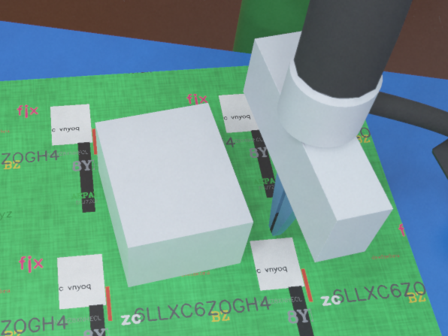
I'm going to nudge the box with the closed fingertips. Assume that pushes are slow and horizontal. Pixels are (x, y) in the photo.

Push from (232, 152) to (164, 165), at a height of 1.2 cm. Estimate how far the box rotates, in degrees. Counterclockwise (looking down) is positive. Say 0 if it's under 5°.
21
